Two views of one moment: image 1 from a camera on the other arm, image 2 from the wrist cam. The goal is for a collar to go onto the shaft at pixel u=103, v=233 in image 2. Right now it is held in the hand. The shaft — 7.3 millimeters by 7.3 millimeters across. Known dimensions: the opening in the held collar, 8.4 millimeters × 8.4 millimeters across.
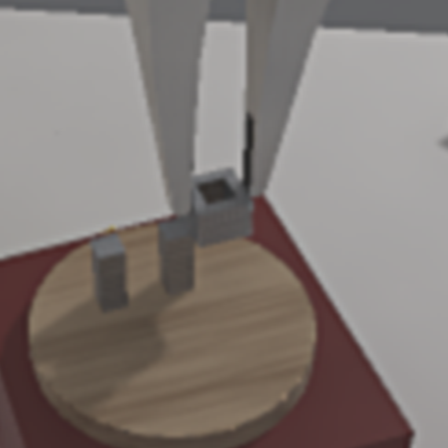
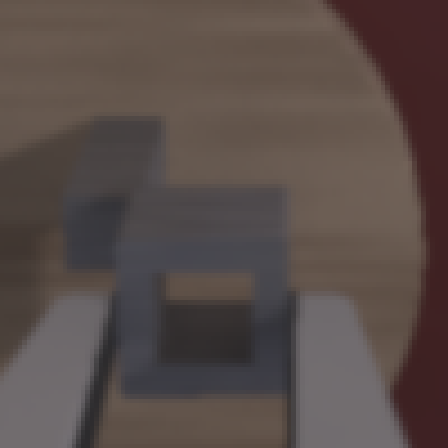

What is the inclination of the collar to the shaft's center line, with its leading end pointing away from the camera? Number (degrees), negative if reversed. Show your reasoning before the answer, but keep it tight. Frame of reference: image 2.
If it were straight, the collar would be seen about 25° from end-on
It's seen about 25° from end-on
Its back end leans 25 - 25 = 0°
Answer: 0

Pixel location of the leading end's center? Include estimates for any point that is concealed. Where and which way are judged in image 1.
(214, 224)

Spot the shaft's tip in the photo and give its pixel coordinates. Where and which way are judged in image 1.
(176, 228)

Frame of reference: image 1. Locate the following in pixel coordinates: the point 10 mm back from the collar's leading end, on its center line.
(215, 196)

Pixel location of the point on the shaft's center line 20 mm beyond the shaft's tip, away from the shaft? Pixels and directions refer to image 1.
(175, 172)

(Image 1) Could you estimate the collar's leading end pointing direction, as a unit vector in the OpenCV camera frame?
[0.11, 0.73, 0.67]

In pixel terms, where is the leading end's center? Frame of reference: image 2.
(210, 258)

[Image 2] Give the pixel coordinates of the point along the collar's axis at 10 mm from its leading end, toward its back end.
(204, 307)

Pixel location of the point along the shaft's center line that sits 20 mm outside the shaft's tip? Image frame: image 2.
(70, 336)

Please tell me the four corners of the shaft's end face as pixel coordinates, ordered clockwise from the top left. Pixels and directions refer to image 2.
(62, 196), (142, 196), (144, 270), (65, 270)

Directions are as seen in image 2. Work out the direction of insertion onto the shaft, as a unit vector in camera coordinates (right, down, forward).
[0.00, -0.21, 0.98]

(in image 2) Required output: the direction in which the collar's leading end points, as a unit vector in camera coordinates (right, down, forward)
[-0.01, -0.21, 0.98]

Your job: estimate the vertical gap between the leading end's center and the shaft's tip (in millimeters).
0.3 mm

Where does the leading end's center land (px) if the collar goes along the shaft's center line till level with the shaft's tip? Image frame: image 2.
(210, 257)

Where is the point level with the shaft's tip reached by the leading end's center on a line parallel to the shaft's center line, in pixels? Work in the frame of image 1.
(214, 224)
